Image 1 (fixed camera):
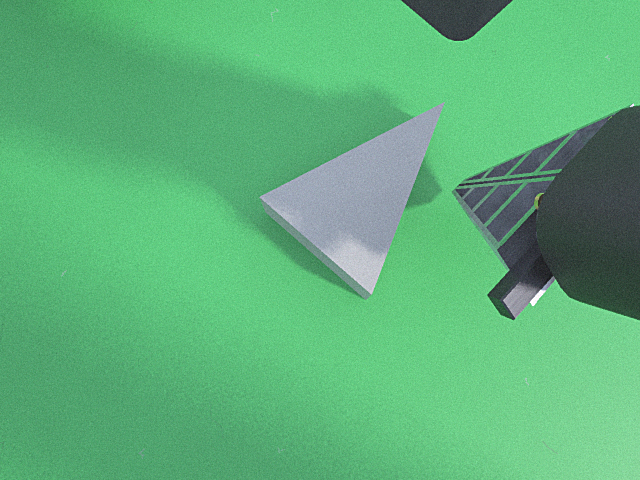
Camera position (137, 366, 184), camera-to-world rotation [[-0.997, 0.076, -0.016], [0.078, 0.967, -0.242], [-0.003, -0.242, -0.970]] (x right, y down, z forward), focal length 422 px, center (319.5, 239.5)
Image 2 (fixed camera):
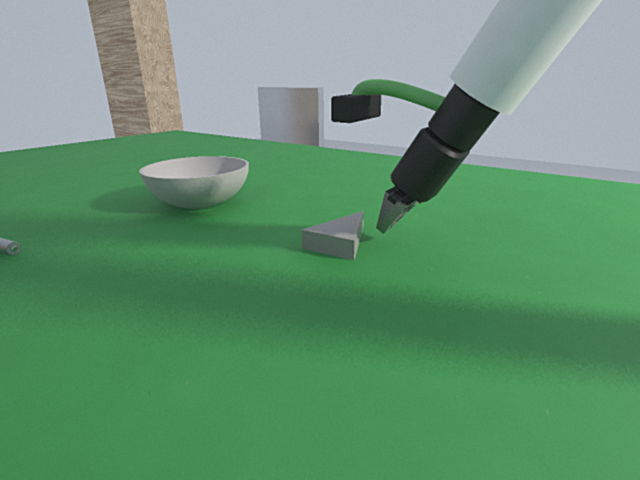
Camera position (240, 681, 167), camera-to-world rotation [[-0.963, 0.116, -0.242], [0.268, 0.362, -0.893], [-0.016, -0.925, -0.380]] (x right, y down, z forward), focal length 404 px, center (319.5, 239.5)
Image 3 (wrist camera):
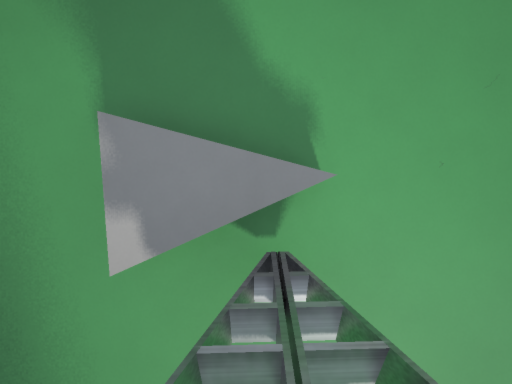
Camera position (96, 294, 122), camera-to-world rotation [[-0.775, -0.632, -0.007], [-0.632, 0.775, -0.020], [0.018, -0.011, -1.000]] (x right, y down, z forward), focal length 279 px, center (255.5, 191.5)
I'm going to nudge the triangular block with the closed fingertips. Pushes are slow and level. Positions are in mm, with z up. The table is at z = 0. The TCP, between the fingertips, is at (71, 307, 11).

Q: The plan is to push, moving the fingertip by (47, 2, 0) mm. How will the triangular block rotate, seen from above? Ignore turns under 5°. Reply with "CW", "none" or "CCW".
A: none
